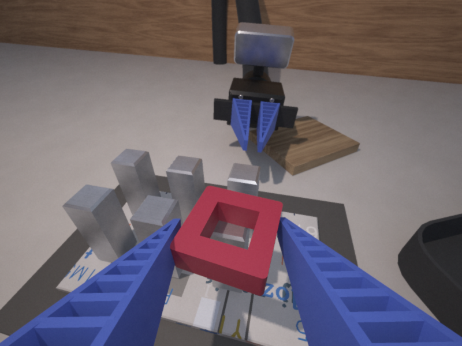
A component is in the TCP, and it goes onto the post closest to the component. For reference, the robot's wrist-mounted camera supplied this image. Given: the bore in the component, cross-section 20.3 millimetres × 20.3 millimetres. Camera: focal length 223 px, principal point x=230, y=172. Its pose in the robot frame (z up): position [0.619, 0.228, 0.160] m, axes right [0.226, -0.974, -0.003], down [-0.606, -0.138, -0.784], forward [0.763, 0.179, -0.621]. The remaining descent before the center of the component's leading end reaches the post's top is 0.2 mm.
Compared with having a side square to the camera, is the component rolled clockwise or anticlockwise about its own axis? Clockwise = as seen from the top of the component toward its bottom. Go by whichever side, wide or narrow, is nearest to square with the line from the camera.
Clockwise

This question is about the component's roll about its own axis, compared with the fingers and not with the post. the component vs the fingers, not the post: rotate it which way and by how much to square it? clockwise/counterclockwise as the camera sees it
counterclockwise, 20°

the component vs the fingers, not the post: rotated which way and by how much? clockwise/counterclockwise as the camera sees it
clockwise, 20°

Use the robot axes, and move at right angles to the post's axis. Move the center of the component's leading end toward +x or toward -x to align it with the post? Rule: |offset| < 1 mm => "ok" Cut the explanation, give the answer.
+x

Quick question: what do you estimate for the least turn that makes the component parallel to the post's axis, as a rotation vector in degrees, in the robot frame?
[0, 0, 0]

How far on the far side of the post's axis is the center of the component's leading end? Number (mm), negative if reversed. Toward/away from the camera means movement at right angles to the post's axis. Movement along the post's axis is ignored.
-12.3

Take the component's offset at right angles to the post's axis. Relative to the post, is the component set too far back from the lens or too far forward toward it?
Too far forward toward the lens, 12.3 mm.

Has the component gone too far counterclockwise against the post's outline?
No

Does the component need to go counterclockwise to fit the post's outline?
Yes

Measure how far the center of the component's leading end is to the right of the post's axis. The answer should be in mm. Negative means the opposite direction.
0.6

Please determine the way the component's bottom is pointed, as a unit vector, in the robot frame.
[0.00, 0.00, -1.00]
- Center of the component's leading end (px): x=231, y=241
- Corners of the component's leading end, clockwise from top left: x=209, y=203, x=279, y=221, x=263, y=297, x=173, y=266
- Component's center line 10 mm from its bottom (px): x=231, y=228
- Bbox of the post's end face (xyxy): [209, 207, 248, 237]
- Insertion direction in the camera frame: [0.00, 0.78, 0.62]
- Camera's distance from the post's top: 11.7 cm
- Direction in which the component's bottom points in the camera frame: [0.00, 0.78, 0.62]
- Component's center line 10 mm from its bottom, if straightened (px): x=231, y=228
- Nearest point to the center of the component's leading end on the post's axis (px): x=229, y=221
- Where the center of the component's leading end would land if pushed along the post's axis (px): x=231, y=242
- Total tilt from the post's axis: 0°
